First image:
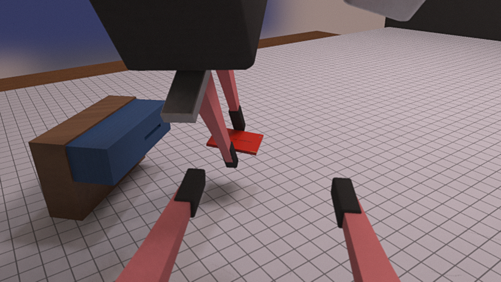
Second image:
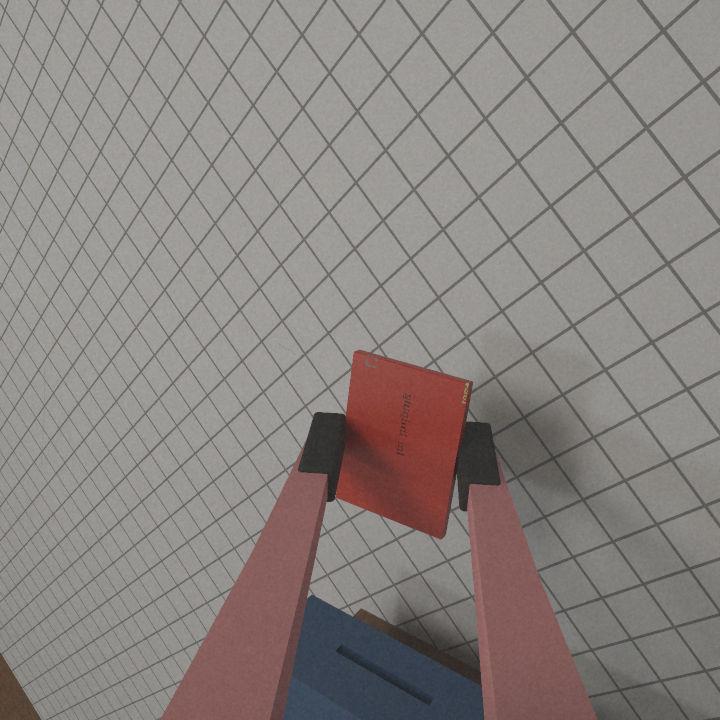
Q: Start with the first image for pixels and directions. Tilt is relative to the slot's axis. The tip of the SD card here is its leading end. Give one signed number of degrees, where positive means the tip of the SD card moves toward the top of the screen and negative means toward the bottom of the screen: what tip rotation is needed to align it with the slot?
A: -6.7

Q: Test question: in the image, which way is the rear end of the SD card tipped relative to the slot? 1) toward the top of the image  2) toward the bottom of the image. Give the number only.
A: 2

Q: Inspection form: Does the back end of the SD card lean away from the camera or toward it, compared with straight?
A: The back end leans 2.9° away from the camera.

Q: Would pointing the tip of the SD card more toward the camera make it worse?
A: Yes

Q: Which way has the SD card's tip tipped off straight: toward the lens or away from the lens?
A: Toward the lens, by 2.9°.

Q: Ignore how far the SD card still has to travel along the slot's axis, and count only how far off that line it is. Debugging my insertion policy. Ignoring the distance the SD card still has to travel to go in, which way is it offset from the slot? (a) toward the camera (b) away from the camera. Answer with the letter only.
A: b
